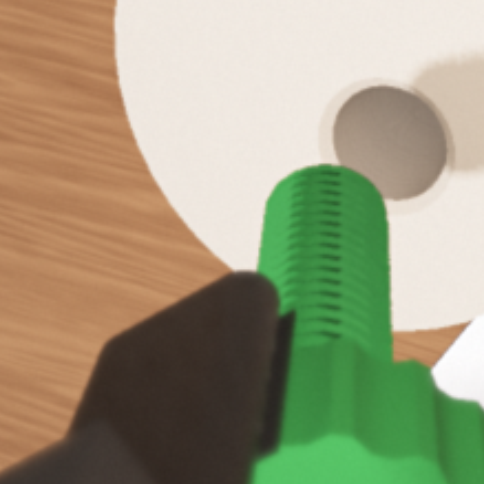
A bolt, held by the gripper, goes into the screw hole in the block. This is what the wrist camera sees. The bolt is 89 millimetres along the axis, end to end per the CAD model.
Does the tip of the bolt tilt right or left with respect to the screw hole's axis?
Left

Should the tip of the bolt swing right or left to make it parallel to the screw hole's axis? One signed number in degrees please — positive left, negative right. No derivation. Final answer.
-19

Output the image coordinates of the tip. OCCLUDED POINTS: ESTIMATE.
(326, 219)

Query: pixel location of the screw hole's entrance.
(385, 148)

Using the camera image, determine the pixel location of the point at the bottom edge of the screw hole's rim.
(385, 204)

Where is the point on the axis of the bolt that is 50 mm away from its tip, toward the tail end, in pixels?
(316, 405)

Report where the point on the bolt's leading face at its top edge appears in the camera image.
(325, 165)

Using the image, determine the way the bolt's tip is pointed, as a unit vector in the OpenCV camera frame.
[0.00, -0.60, 0.80]

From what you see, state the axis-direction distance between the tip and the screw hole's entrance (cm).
2.93 cm

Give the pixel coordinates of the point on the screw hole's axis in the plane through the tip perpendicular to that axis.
(326, 219)

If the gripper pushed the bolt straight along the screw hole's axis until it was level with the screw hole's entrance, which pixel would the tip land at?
(385, 148)
